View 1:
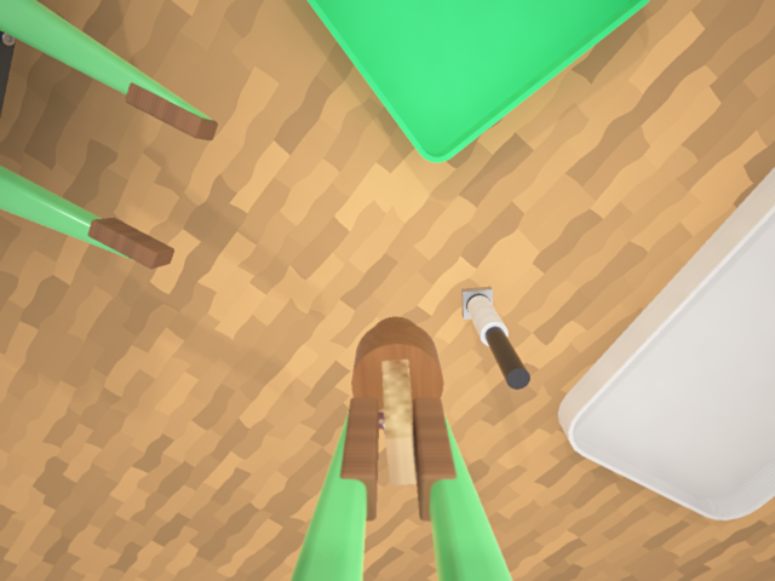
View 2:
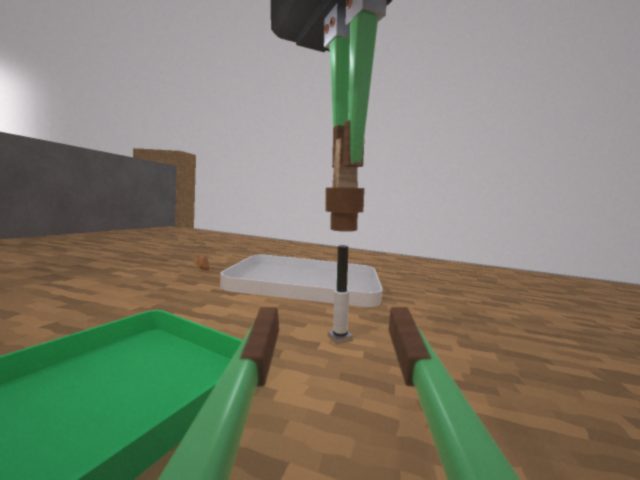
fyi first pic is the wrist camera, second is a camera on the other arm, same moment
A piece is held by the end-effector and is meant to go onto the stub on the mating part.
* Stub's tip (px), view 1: (518, 379)
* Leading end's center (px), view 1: (395, 341)
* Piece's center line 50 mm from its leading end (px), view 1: (399, 443)
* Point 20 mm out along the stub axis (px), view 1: (534, 409)
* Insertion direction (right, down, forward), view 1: [0.00, -0.33, 0.94]
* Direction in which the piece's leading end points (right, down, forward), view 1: [0.00, -0.33, 0.94]
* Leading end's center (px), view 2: (343, 229)
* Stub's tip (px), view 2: (343, 246)
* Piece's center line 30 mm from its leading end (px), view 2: (345, 182)
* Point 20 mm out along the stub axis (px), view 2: (343, 222)
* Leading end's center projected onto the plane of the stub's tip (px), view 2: (342, 262)
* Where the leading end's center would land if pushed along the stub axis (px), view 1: (394, 315)
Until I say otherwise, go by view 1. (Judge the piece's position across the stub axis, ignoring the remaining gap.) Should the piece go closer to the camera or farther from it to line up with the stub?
Farther
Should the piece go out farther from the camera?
Yes
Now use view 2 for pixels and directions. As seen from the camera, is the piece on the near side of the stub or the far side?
near
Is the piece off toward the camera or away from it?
toward
